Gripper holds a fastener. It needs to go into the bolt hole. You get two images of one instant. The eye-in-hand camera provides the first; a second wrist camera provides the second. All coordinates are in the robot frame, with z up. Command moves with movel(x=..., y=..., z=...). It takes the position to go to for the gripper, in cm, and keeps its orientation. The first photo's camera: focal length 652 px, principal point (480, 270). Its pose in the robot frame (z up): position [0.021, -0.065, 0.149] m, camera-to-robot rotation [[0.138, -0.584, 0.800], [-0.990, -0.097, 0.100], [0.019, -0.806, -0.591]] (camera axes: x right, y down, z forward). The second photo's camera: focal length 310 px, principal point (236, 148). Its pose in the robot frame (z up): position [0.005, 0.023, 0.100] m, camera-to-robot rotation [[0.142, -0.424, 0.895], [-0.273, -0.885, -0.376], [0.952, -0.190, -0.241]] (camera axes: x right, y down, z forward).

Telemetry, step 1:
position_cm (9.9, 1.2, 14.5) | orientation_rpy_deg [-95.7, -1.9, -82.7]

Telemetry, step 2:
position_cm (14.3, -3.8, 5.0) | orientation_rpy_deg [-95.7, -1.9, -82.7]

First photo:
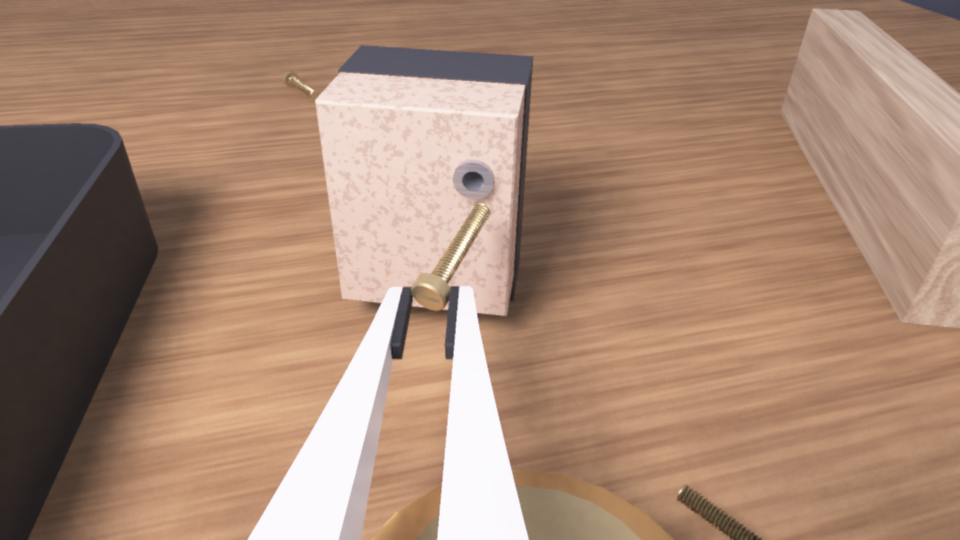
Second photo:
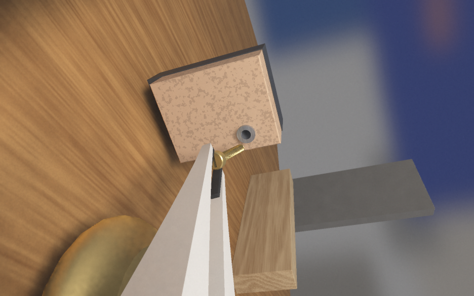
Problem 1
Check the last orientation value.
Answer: [-95.7, -1.9, -82.7]
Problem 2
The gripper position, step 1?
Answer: (9.9, 1.2, 14.5)
